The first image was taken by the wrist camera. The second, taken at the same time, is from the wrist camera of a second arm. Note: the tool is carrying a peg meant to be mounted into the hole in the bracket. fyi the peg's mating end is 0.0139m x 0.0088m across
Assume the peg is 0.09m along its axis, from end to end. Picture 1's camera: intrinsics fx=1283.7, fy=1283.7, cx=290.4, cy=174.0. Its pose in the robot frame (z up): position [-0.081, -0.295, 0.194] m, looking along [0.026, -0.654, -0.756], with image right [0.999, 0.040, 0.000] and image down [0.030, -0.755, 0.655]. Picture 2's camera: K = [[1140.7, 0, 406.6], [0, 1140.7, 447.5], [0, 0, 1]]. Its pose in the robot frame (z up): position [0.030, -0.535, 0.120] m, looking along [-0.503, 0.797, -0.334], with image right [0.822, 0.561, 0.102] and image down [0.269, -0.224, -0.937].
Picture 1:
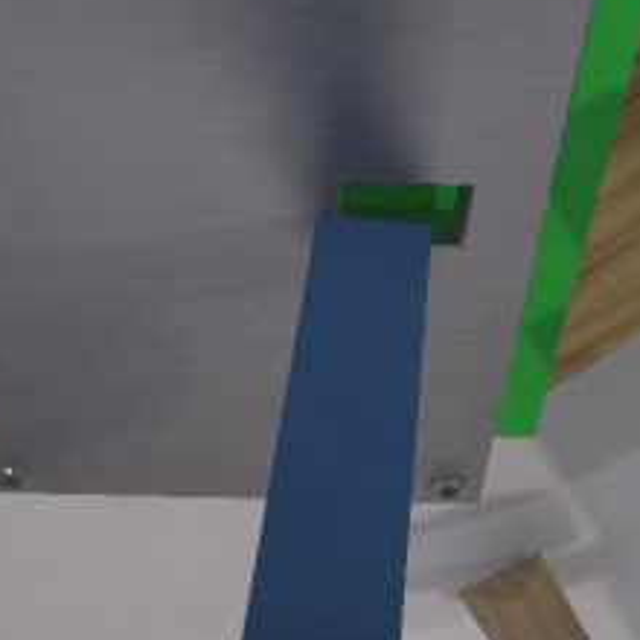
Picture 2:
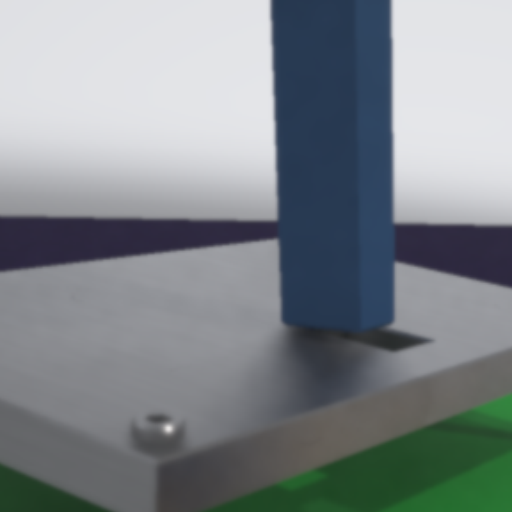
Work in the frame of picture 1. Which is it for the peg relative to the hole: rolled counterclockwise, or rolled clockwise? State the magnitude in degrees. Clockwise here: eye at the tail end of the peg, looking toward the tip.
counterclockwise, 2°
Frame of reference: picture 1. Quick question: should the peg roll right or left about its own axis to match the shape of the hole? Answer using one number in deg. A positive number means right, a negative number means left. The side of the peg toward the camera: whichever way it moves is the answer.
2
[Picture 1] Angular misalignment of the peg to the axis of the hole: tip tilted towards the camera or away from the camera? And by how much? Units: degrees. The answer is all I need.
away, 1°
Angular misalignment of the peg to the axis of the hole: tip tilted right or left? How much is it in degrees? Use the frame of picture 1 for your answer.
right, 8°
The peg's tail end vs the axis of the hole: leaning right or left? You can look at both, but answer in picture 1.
left
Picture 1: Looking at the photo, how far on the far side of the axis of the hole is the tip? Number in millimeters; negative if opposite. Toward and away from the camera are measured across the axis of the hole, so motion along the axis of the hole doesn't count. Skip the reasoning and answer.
3
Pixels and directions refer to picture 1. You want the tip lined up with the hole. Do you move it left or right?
right
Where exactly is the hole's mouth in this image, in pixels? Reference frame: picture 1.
[402, 217]
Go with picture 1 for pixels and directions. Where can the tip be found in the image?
[373, 243]
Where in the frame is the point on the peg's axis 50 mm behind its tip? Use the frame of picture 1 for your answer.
[327, 605]
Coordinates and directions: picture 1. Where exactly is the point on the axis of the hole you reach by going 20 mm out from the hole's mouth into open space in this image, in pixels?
[414, 340]
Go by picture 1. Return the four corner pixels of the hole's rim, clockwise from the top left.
[342, 183], [470, 187], [459, 248], [337, 245]
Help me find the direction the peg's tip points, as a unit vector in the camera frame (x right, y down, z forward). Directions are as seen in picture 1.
[0.13, -0.64, 0.76]
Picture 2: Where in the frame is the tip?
[338, 325]
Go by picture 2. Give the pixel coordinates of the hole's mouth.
[370, 333]
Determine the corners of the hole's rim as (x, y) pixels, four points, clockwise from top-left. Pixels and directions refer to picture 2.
[307, 327], [349, 318], [432, 340], [392, 351]
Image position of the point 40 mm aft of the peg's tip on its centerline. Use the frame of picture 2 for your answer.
[331, 33]
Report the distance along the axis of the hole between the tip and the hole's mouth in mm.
1 mm
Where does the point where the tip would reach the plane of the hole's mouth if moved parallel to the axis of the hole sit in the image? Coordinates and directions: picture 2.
[337, 332]
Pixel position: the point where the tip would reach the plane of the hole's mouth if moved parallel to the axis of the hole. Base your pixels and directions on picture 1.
[373, 237]
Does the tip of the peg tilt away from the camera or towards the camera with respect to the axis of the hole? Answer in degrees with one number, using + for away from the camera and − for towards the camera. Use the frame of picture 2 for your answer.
-5
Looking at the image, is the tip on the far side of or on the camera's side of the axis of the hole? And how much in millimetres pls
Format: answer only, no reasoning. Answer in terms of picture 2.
camera's side, 1 mm
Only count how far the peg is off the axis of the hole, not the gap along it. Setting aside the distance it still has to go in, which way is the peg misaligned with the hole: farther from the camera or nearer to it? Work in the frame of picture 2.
Nearer
